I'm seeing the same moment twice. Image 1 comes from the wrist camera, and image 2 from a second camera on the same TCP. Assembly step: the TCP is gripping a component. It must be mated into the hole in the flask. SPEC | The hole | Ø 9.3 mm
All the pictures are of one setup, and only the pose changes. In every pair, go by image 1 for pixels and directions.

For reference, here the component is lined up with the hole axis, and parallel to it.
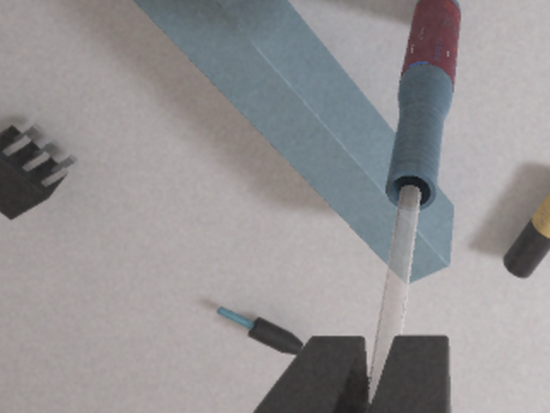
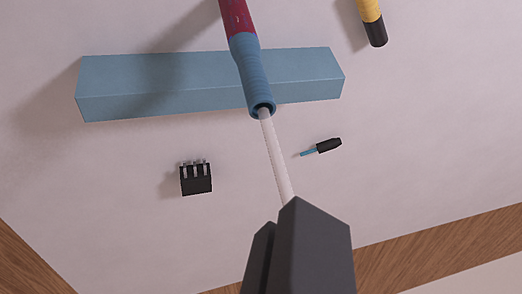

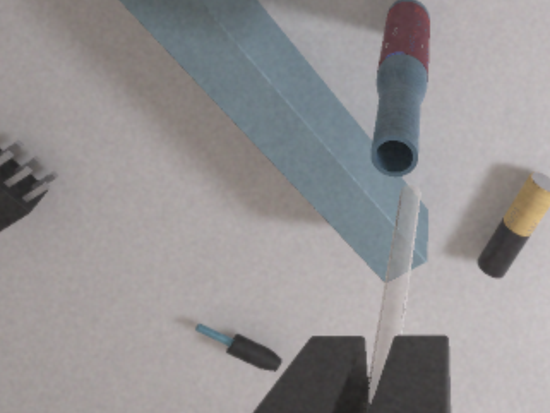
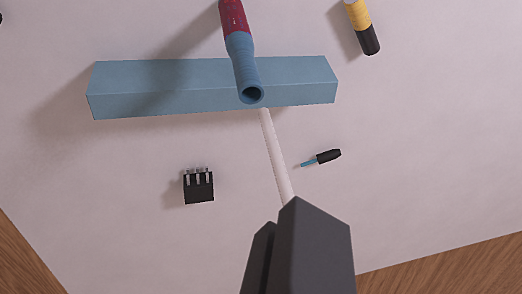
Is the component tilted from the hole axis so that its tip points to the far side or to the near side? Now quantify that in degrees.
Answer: 5° to the near side
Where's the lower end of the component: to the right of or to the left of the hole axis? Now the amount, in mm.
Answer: 4.6 mm right
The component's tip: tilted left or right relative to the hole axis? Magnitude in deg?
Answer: 3° right
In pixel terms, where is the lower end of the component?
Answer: x=410, y=193

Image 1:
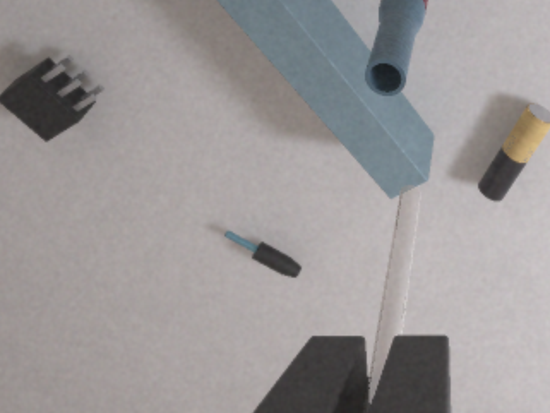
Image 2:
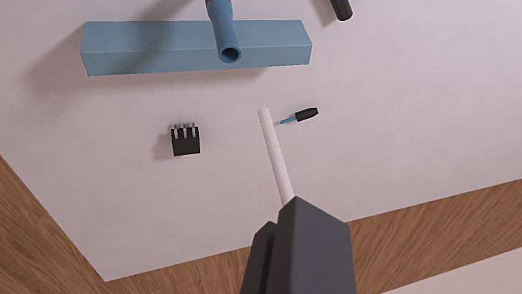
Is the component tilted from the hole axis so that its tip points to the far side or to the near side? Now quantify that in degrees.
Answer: 0°
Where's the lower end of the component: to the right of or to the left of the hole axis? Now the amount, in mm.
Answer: 12.2 mm right
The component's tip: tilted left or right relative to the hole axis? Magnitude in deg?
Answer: 0°
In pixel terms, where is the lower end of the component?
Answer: x=410, y=193

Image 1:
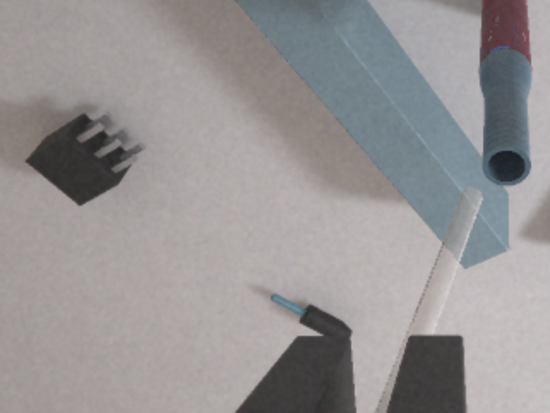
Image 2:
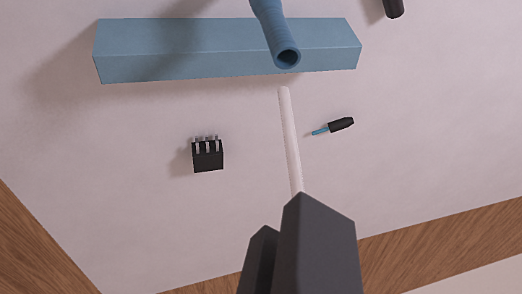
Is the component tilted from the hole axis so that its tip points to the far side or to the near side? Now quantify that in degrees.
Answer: 1° to the near side
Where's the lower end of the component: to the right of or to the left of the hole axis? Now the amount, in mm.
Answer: 8.0 mm left
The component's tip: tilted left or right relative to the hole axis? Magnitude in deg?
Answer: 12° right
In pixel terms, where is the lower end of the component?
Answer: x=472, y=195

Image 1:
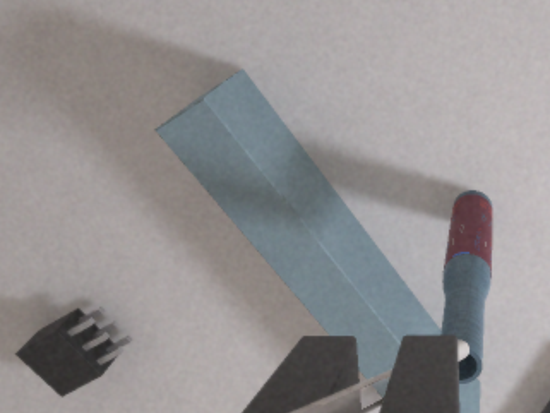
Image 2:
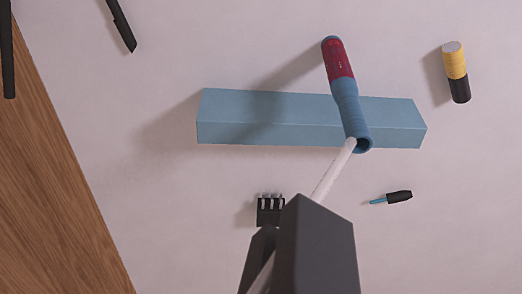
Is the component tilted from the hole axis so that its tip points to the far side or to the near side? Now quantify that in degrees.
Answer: 29° to the far side
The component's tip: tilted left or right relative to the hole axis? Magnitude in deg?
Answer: 11° right
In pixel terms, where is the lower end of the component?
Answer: x=460, y=349
